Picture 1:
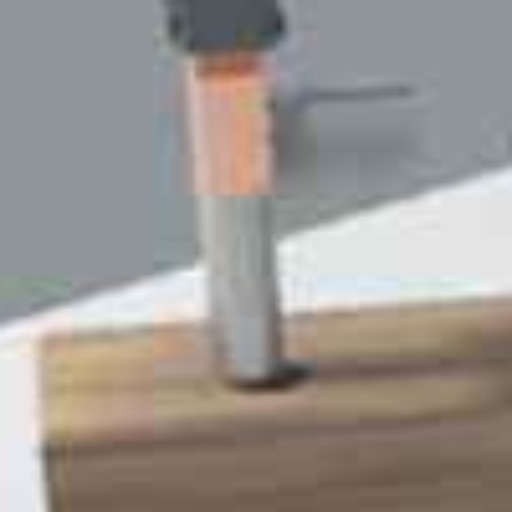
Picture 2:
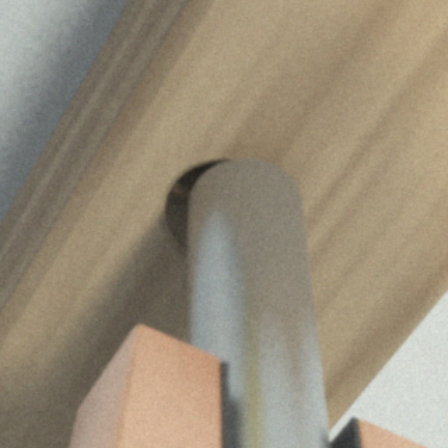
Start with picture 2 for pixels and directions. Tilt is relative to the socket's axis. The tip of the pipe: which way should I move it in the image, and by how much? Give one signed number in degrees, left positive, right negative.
-3°
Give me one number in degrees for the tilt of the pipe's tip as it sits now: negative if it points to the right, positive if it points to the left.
+3°
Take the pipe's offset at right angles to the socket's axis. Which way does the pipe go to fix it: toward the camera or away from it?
Away from the camera, 2.7 mm.
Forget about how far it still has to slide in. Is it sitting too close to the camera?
Yes
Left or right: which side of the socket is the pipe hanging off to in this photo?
right
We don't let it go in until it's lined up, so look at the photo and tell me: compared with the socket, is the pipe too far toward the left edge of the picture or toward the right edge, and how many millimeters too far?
Toward the right edge, 2.4 mm
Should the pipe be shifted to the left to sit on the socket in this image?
Yes
